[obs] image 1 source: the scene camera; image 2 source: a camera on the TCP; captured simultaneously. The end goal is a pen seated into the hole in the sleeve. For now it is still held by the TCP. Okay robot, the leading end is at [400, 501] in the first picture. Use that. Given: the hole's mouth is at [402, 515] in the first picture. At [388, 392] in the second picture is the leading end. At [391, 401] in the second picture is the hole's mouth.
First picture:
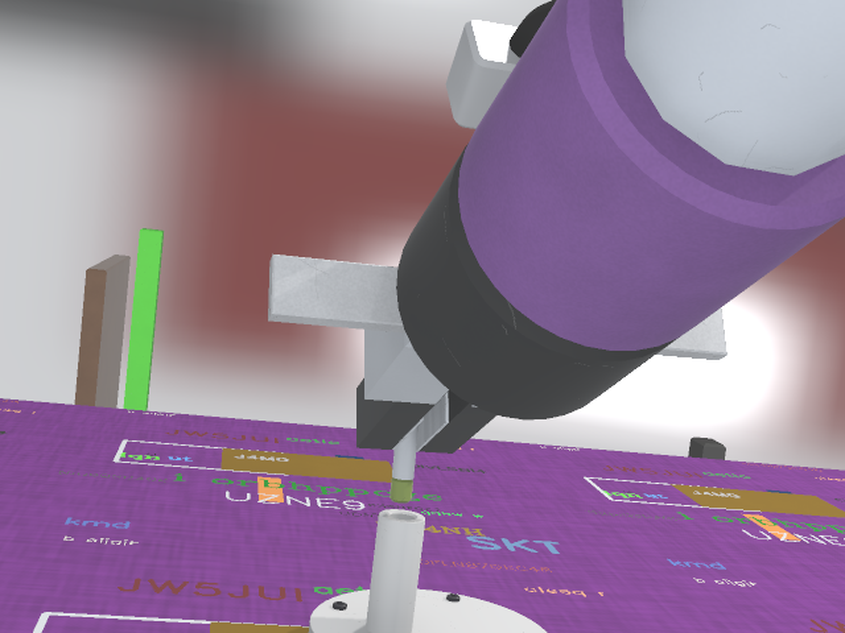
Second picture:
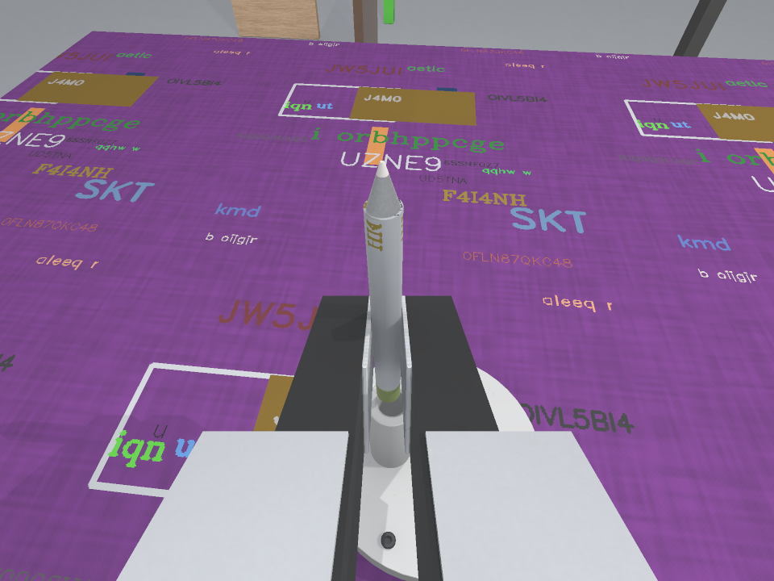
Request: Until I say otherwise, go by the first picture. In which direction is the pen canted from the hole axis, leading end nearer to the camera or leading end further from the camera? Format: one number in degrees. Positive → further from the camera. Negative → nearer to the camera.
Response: 0
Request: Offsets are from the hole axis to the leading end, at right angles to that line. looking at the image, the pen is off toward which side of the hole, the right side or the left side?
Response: the left side
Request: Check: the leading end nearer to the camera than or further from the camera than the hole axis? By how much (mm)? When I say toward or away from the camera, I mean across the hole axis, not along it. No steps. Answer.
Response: further, 0.4 mm
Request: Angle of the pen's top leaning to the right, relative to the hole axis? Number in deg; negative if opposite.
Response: -1
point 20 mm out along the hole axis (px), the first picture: [408, 461]
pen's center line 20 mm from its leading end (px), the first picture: [405, 447]
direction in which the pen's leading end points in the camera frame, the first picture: [-0.10, 0.99, 0.10]
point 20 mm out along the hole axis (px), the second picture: [392, 372]
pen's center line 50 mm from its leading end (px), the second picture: [385, 297]
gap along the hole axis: 5.1 mm
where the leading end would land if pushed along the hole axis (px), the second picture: [388, 399]
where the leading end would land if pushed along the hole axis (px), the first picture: [398, 514]
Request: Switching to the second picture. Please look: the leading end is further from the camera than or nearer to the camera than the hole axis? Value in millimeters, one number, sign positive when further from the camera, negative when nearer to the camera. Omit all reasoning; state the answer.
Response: +0.8
